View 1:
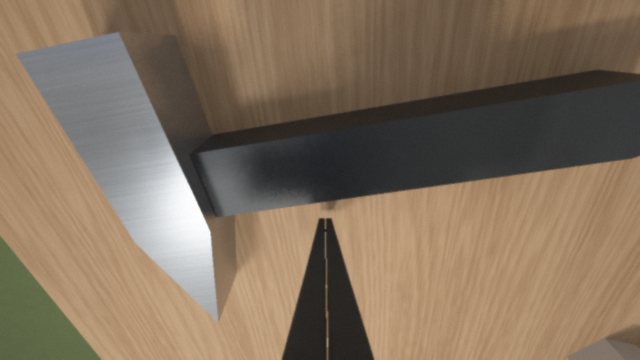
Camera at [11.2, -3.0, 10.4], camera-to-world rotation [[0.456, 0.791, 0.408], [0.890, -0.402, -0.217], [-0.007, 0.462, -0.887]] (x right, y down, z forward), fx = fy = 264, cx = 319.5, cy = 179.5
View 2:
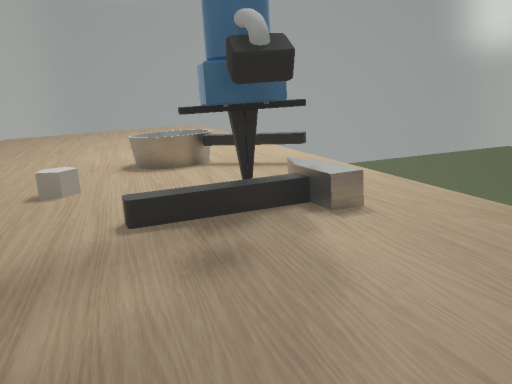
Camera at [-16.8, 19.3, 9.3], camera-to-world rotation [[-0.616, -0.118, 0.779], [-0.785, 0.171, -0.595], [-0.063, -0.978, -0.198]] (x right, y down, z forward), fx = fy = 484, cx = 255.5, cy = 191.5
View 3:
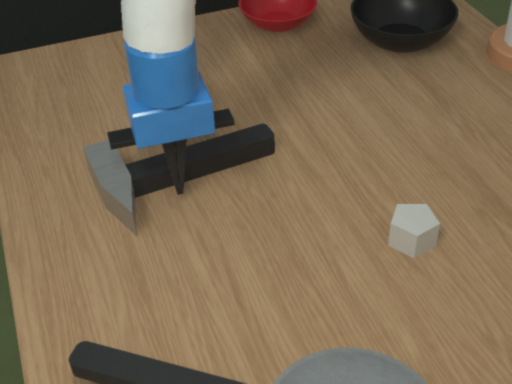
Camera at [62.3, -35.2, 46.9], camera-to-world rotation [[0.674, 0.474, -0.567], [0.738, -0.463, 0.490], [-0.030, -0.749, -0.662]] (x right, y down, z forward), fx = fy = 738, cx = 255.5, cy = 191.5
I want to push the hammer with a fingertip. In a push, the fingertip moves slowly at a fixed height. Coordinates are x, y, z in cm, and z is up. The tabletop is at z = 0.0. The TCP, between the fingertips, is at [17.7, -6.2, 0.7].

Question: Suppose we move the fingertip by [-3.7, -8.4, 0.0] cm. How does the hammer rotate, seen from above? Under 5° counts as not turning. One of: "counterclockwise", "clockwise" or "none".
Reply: clockwise

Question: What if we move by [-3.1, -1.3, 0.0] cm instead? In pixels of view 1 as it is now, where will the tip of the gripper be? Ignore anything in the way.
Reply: [264, 179]
